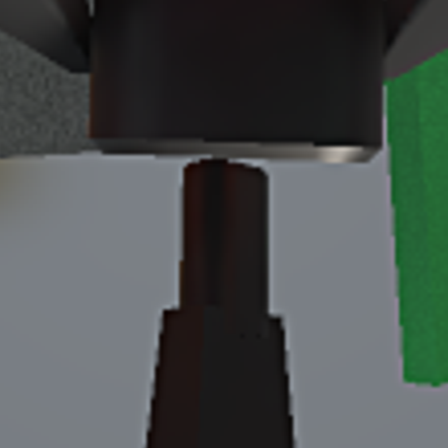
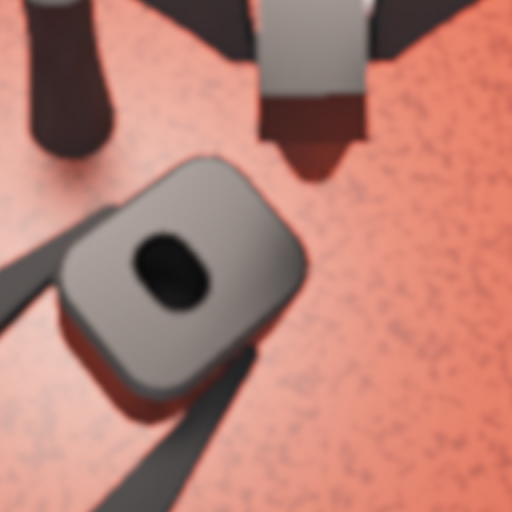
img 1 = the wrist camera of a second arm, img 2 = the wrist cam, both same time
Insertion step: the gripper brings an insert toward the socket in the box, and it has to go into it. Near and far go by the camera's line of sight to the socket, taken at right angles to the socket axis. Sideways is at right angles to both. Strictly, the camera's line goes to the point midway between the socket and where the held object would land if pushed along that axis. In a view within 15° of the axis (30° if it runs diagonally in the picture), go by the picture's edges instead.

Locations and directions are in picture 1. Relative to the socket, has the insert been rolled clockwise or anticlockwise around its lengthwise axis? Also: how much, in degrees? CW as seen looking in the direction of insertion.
41° clockwise
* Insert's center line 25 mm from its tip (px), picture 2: [312, 107]
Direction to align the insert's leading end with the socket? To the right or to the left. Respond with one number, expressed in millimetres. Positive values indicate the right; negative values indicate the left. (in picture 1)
1
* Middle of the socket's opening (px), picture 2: [171, 271]
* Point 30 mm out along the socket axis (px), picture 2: [190, 203]
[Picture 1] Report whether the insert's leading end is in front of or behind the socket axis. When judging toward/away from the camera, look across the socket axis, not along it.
Behind
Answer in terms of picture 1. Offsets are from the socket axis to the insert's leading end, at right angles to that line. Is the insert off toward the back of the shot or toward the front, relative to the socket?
Toward the back
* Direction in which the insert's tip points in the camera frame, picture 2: [0.01, 0.28, 0.96]
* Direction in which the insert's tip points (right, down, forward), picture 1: [0.02, -0.94, 0.33]
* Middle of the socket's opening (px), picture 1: [236, 158]
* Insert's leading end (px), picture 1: [225, 169]
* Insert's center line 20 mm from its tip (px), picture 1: [223, 325]
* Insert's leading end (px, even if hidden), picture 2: [313, 148]
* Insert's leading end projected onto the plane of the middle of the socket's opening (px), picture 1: [226, 158]
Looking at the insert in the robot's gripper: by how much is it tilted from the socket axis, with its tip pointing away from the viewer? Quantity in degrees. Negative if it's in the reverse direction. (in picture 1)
15
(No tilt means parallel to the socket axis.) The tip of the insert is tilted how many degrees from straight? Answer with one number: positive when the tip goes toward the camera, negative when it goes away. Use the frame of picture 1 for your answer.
-15°
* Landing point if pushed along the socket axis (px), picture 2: [311, 151]
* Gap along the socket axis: 2 mm
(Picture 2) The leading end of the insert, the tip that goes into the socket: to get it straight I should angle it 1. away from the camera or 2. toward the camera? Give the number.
2
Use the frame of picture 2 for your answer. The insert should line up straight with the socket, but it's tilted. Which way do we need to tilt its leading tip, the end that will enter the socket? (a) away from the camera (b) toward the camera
b
